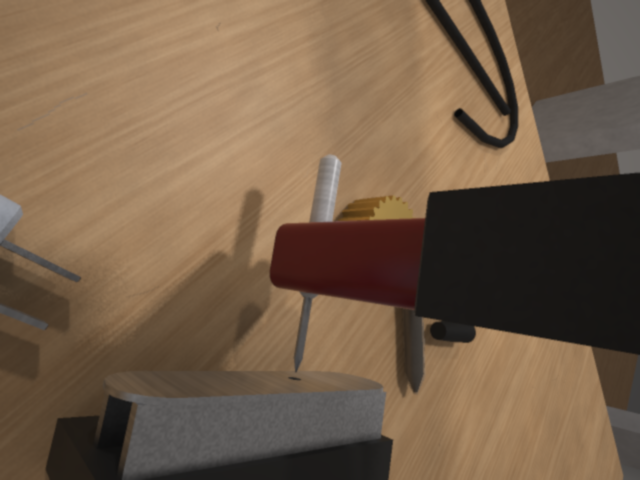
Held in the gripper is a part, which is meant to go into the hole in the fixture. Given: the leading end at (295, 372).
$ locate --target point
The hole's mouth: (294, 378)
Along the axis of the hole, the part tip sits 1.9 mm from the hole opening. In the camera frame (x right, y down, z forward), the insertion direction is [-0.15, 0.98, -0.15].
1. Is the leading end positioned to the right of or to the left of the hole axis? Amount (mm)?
0 mm
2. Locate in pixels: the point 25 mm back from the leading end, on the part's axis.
(309, 292)
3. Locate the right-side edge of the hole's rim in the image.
(301, 379)
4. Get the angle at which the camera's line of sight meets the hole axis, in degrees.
79
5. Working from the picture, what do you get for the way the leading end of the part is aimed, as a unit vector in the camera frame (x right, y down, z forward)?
[-0.16, 0.97, -0.18]
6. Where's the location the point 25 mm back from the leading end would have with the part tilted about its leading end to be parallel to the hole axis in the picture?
(308, 291)
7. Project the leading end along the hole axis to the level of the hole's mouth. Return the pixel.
(294, 378)
